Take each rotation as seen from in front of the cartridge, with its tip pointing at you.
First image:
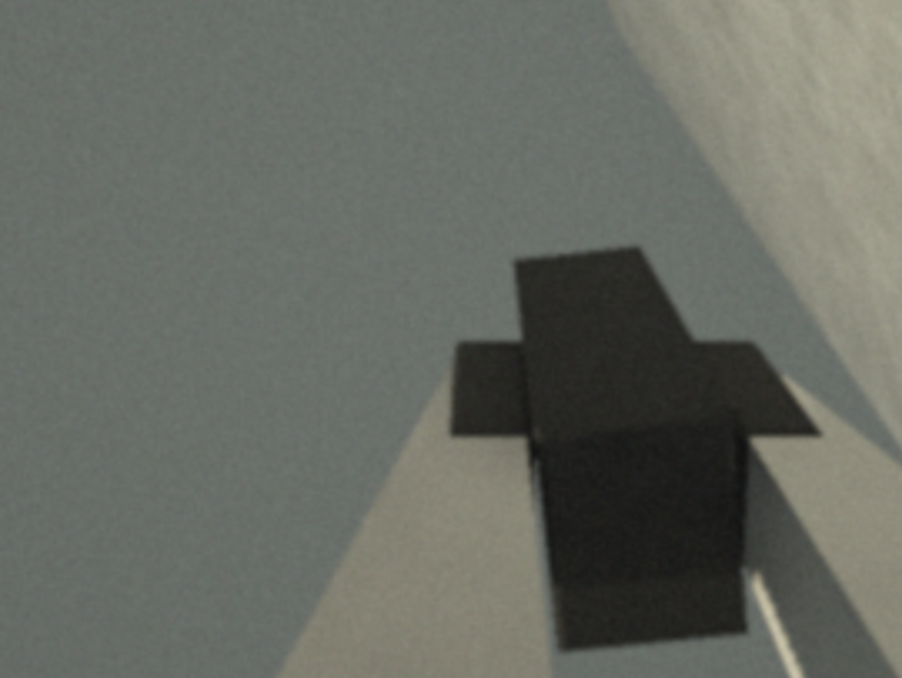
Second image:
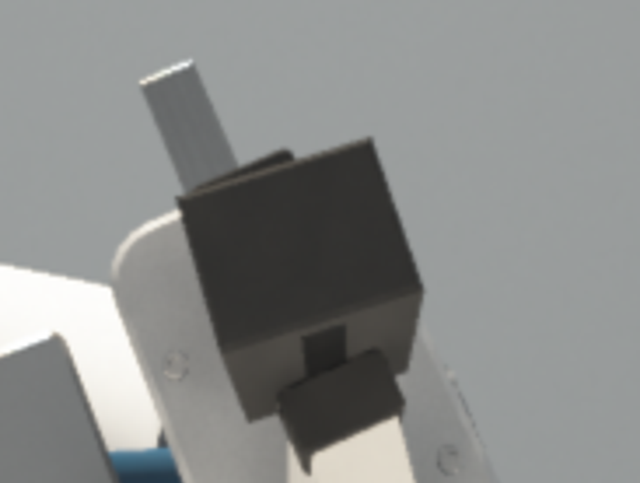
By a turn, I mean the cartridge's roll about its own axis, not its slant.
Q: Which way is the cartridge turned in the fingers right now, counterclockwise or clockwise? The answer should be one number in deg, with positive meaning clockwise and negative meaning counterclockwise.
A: 6
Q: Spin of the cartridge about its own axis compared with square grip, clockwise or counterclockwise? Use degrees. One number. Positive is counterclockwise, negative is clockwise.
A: -6
